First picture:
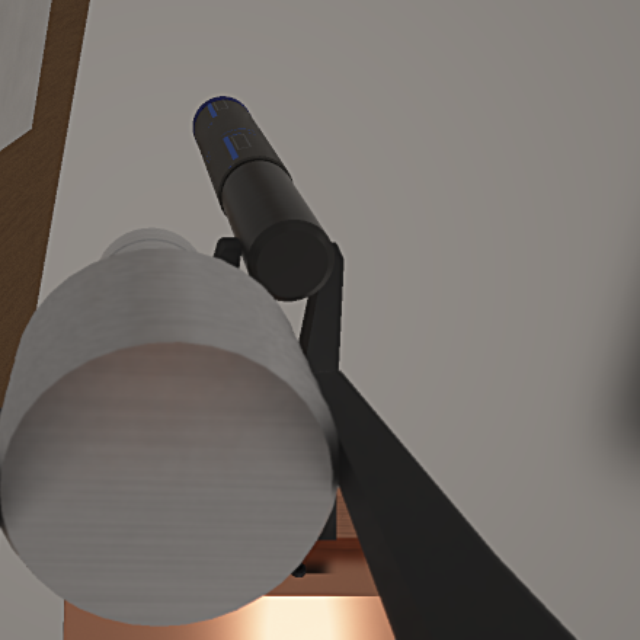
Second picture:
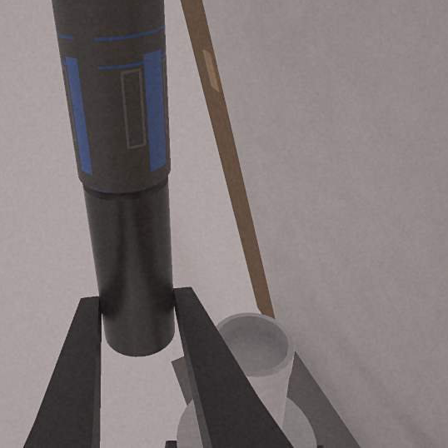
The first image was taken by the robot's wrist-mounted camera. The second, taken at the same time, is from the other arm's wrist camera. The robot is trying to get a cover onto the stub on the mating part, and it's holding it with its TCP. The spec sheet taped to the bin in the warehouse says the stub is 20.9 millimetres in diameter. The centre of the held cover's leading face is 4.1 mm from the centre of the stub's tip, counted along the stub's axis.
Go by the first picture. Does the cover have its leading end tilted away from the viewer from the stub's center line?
yes

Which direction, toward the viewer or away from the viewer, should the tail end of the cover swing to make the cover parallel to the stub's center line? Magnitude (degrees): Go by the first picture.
3° away

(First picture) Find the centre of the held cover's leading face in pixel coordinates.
(150, 280)

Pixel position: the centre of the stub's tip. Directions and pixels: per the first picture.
(292, 264)

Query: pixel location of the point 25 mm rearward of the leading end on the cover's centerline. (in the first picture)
(154, 324)

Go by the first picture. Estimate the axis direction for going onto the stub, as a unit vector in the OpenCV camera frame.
[-0.08, -0.39, 0.92]

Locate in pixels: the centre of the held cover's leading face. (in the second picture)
(251, 342)

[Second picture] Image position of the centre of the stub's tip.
(140, 335)

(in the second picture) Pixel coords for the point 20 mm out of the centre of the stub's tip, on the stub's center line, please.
(144, 380)

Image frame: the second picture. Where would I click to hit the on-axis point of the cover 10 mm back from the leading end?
(250, 363)

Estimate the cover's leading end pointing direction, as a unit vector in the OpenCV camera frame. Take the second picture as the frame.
[-0.07, -0.81, -0.58]

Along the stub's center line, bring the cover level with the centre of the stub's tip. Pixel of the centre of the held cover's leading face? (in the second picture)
(252, 332)

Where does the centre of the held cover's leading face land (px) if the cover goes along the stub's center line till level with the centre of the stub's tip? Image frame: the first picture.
(149, 273)

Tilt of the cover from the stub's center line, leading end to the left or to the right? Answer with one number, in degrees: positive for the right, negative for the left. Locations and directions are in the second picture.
-1
